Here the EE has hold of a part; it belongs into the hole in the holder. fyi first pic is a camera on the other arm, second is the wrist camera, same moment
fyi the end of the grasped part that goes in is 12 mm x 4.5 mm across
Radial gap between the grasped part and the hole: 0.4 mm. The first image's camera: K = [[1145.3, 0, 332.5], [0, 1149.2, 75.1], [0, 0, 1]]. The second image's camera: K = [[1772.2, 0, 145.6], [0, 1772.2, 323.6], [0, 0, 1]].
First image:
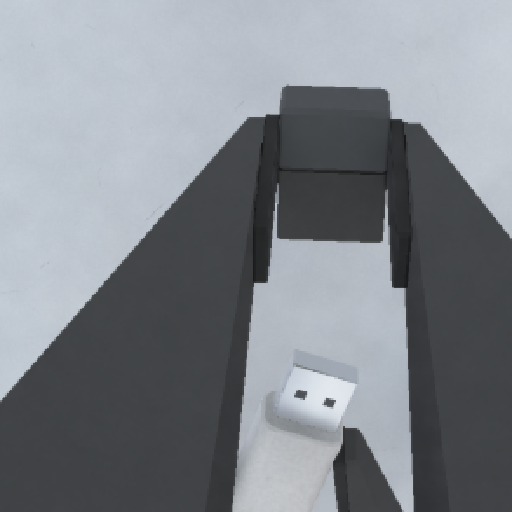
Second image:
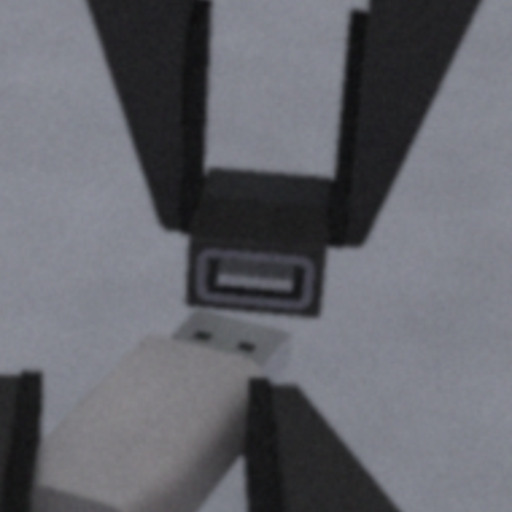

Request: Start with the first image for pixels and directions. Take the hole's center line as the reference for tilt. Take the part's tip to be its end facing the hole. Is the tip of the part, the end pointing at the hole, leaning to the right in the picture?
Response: Yes
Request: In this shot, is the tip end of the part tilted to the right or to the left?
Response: It's tilted to the right.
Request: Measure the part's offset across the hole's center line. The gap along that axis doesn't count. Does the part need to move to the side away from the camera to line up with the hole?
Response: Yes
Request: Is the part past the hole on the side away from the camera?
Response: No
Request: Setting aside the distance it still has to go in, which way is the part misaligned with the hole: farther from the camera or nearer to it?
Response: Nearer
